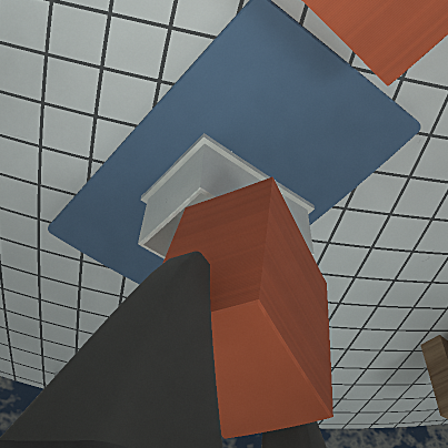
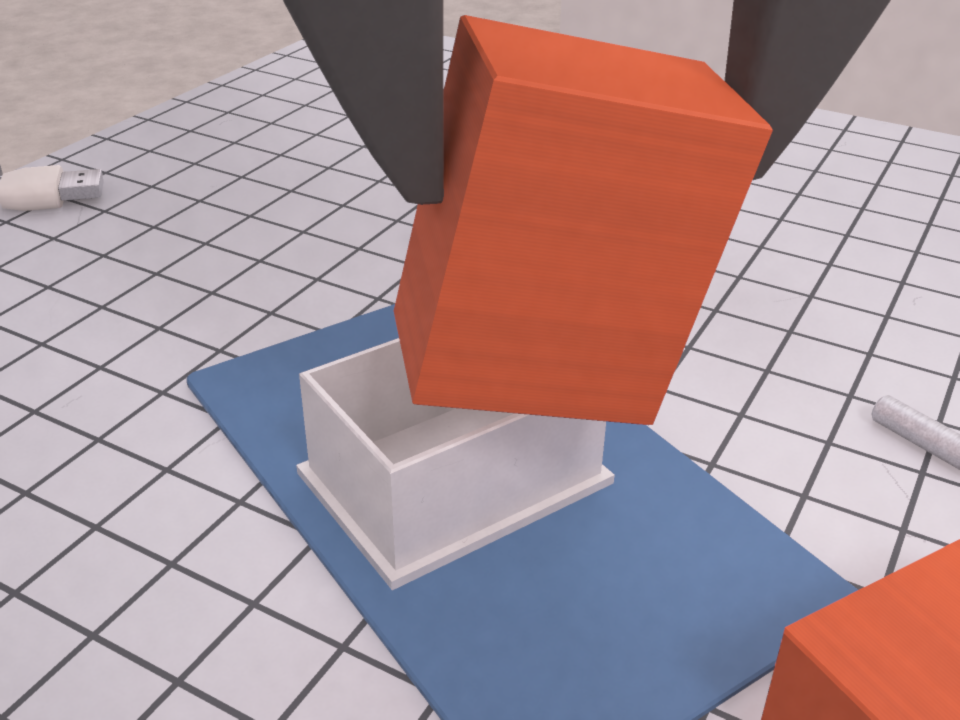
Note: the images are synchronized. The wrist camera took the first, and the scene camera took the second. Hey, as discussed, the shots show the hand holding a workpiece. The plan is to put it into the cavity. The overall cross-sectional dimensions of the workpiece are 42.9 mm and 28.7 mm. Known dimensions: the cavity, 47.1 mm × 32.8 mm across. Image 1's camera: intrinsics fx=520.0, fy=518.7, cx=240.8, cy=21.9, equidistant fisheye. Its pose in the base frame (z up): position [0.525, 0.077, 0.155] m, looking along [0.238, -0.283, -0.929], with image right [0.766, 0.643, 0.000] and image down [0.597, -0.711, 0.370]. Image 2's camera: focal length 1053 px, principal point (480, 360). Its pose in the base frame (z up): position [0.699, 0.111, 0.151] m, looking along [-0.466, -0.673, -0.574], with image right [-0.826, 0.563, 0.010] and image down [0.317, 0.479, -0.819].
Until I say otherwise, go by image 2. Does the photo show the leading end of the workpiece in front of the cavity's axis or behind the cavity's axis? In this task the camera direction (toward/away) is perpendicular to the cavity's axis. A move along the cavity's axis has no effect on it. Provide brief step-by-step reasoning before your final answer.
Image 2: leading end at (518, 368), cavity at (454, 375)
Image 1: leading end at (258, 247), cavity at (226, 252)
Let g be the gap along the axis, d the offset away from image 2's camera, and s the offset to the right in image 2
s ≈ 12.0 mm
In image 2 it looks 1.2 mm out along the axis: 0.81 g + 0.59 d - 0.02 s = 1.2
In image 1 it looks 9.8 mm across the axis (right is positive): -0.96 d - 0.29 s = 9.8
Solving: g = 11.9 mm, d = -13.8 mm
Answer: in front
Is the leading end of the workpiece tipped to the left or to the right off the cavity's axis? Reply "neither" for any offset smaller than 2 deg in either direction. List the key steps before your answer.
Leading end at (518, 368)
50 mm back along its center line: (600, 105)
If it were straight, that would be at (528, 101)
The difference has a component of 72.9 px to the right
At about 6.52 px/mm, that's 72.9 / 6.52 = 11.2 mm
Its tail end leans asin(11.2 / 50) = 13° that way, so its leading end points to the left
Answer: left
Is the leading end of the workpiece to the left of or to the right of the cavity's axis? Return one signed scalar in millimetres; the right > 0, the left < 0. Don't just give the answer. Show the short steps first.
Leading end at (518, 368), cavity at (454, 375)
Gap along the axis ≈ 11.8 mm
Pushed straight in, it lands at (516, 420)
Its miss has a component of 62.8 px to the right
Scale that way ≈ 5.22 px/mm
Offset = 62.8 / 5.22 = 12.0 mm
Answer: +12.0
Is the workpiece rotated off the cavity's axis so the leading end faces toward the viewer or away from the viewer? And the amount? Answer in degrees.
toward, 3 deg
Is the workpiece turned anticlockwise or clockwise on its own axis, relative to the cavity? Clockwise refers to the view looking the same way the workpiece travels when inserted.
clockwise
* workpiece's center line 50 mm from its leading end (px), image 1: (241, 363)
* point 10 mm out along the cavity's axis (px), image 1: (225, 273)
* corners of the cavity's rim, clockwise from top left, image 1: (143, 244), (200, 192), (308, 256), (247, 299)
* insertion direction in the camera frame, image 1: [0.00, -0.37, 0.93]
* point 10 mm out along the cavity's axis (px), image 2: (454, 333)
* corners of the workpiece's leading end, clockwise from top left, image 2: (396, 315), (605, 338), (648, 425), (414, 404)
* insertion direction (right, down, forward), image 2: [-0.01, 0.82, 0.57]
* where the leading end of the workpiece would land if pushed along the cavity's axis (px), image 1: (257, 221)
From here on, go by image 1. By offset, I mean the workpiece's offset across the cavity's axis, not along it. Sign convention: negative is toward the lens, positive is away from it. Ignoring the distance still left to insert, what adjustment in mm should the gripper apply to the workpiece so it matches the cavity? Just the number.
15.2
